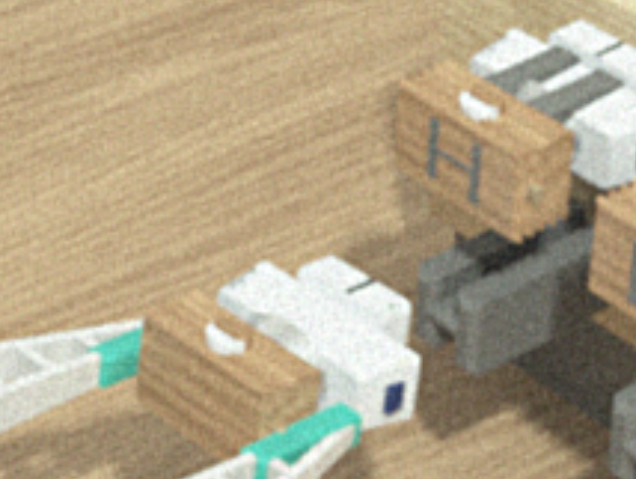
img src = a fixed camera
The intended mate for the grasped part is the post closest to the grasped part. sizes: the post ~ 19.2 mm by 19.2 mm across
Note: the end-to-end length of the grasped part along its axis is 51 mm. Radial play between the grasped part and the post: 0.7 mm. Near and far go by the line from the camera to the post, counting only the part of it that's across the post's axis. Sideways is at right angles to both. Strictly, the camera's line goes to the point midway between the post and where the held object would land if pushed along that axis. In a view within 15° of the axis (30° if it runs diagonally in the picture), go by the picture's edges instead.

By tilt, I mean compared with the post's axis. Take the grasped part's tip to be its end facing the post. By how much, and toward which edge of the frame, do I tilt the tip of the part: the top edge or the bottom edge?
2° toward the top edge
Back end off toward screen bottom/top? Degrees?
Toward screen top, 2°
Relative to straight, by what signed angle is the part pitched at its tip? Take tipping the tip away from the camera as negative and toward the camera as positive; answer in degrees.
-8°
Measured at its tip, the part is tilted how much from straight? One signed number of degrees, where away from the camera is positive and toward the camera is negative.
+8°
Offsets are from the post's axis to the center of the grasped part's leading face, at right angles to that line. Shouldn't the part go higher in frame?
No
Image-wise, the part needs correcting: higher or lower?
Lower
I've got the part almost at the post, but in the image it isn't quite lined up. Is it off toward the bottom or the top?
top
